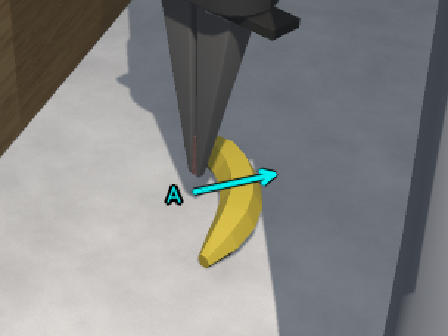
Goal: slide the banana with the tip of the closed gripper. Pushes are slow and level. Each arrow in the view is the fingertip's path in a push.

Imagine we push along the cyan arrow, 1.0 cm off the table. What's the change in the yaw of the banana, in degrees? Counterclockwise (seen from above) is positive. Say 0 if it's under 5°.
-21
